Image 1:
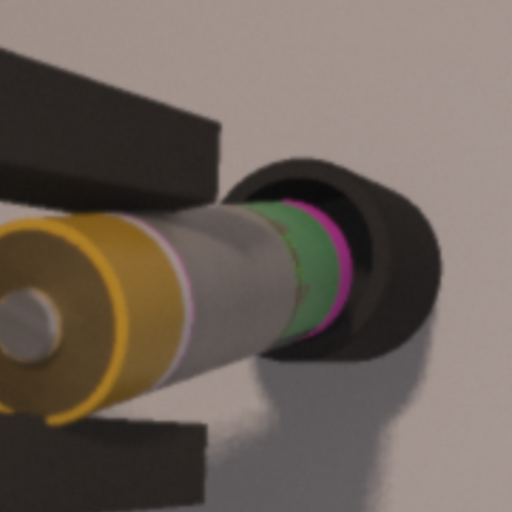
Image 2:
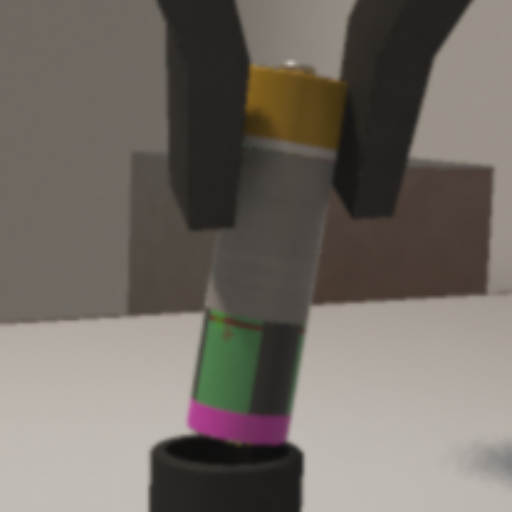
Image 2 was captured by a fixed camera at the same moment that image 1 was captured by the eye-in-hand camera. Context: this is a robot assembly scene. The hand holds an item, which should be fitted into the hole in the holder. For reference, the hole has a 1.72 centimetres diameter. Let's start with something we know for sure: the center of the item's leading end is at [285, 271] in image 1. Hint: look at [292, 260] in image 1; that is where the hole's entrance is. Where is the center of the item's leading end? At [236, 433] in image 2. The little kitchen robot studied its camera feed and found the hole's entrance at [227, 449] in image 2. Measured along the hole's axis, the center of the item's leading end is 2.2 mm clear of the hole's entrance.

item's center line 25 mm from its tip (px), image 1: [184, 292]
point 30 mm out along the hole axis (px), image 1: [169, 234]
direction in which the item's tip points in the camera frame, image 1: [0.49, -0.20, 0.85]
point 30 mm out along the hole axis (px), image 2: [234, 233]
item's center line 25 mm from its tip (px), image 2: [266, 255]
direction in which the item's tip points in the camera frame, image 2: [-0.17, 0.98, 0.08]
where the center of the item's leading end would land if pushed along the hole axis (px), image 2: [236, 449]
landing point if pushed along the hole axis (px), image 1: [292, 272]

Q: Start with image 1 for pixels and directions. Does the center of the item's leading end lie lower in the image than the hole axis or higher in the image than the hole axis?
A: lower

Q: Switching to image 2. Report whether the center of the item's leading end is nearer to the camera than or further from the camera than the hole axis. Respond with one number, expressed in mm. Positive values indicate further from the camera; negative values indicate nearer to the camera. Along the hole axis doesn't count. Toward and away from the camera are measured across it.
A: 0

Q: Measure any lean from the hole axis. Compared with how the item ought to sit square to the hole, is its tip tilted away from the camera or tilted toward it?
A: Toward it
